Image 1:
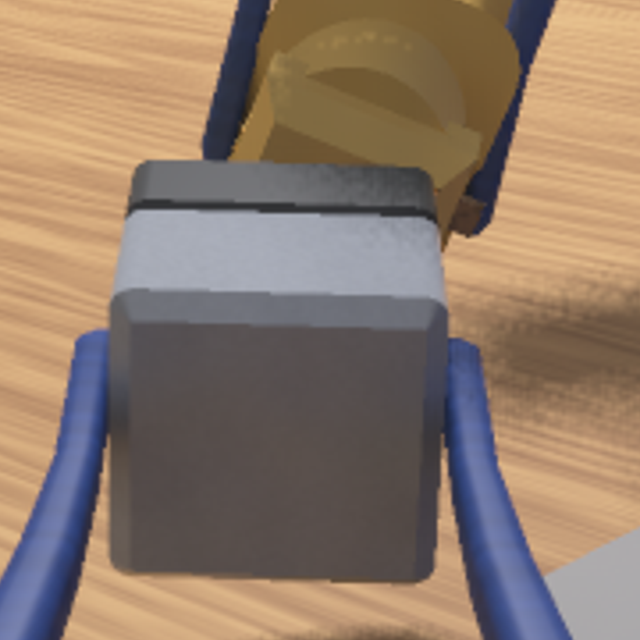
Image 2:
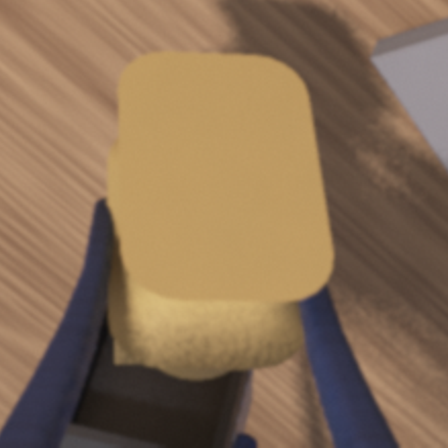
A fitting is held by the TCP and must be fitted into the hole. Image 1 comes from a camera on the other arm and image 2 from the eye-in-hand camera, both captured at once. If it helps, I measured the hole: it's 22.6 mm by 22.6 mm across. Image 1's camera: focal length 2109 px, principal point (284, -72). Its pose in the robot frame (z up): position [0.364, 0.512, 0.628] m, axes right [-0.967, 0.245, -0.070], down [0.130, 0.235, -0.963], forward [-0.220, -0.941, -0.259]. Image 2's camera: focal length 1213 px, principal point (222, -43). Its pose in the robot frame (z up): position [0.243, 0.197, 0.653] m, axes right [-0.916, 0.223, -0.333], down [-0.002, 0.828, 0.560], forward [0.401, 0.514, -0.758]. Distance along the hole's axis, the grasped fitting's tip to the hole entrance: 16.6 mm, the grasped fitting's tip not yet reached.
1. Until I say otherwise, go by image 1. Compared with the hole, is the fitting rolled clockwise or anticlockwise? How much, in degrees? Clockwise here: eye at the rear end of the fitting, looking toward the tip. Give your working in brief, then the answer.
Across its tip, its midline runs from (245, 194) to (407, 260)
Matched to the hole, that would run from (240, 218) to (413, 236)
So it's rolled about 18° anticlockwise
Final answer: Anticlockwise, 18 degrees
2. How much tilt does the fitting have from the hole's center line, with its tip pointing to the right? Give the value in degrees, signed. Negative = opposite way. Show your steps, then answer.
Tip at (326, 227)
30 mm back along its center line: (368, 99)
If it were straight, that would be at (325, 98)
The difference has a component of 43.4 px to the right
At about 9.23 px/mm, that's 43.4 / 9.23 = 4.7 mm
Its rear end leans asin(4.7 / 30) = 9° that way, so its tip points to the left
Final answer: -9
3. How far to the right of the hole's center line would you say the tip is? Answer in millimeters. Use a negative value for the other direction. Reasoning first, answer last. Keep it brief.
Tip at (326, 227), hole at (279, 296)
Gap along the axis ≈ 16.6 mm
Pushed straight in, it lands at (327, 316)
Its miss has a component of 47.7 px to the right
Scale that way ≈ 11.42 px/mm
Offset = 47.7 / 11.42 = 4.2 mm
Final answer: 4.2
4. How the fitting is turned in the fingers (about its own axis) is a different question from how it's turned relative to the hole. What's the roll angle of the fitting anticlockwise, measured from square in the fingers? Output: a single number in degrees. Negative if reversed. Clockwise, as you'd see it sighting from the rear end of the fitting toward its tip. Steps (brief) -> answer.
Across its tip, its midline runs from (245, 194) to (407, 260)
Square in the fingers, that would run from (243, 201) to (410, 254)
So it's rolled about 5° anticlockwise
Final answer: 5
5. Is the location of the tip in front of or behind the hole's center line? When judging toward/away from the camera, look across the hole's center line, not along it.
Behind
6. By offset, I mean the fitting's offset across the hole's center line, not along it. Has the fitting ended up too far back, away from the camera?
Yes
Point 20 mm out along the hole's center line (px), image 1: (283, 193)
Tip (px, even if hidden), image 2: (184, 308)
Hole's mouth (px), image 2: (157, 372)
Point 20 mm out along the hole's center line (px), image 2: (153, 300)
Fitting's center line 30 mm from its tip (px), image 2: (214, 190)
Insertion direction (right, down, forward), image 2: [0.00, 0.75, 0.66]
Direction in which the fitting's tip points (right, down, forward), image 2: [-0.15, 0.71, 0.68]
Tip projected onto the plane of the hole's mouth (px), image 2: (187, 368)
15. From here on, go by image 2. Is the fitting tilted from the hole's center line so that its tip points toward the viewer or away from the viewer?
Away
